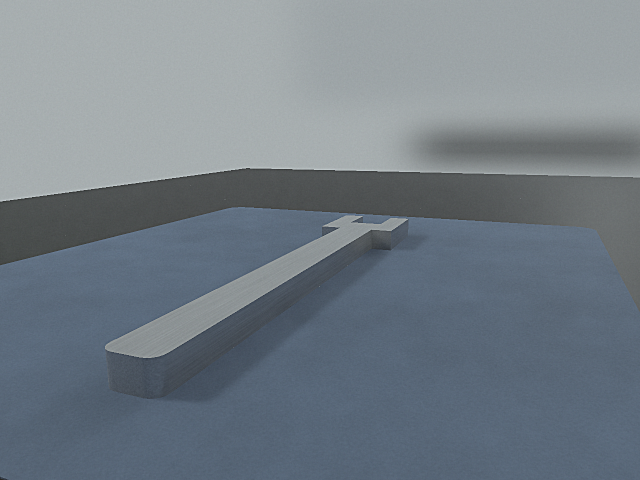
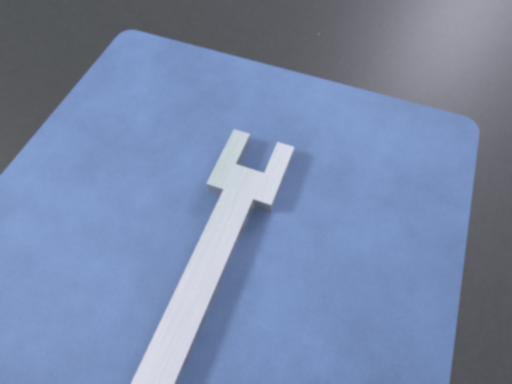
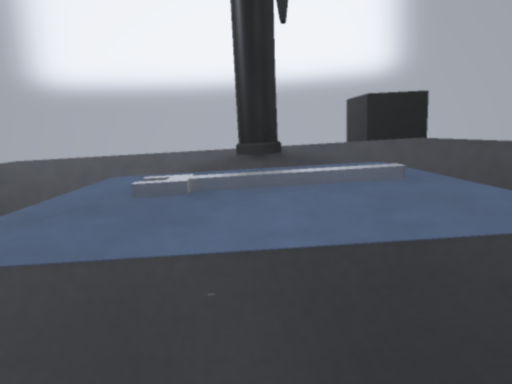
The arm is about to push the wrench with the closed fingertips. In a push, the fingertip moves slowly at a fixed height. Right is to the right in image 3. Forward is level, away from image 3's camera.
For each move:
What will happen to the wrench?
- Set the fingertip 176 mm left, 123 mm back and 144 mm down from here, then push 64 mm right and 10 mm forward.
It slides along with almost no turn.
